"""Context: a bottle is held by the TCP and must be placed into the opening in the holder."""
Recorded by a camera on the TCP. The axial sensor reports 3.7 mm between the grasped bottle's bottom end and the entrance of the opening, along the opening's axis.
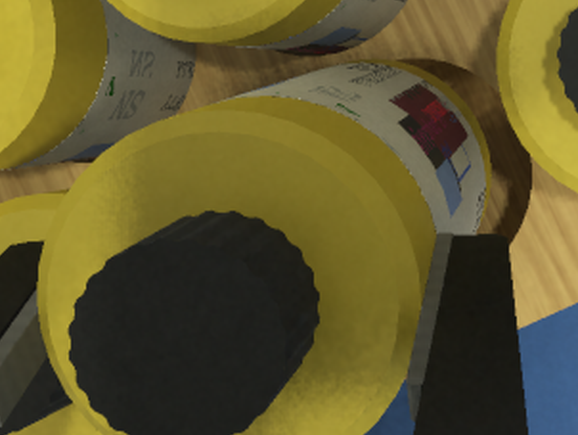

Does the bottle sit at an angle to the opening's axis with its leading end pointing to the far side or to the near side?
far side

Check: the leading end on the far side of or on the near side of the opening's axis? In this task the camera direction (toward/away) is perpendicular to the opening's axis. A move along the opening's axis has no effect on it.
far side

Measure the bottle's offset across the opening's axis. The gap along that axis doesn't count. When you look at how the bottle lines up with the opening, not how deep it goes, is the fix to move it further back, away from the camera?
No

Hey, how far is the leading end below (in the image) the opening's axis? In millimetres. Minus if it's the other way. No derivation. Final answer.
-2.5

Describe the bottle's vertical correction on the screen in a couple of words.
Move it down
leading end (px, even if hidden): (378, 172)
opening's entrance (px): (416, 175)
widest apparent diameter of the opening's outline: 234 px
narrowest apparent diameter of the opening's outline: 228 px
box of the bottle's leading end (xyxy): [275, 69, 480, 273]
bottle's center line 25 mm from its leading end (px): (344, 201)
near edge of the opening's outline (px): (526, 140)
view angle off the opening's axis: 15°
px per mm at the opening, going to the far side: 5.5
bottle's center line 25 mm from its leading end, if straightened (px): (331, 185)
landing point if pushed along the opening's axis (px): (383, 170)
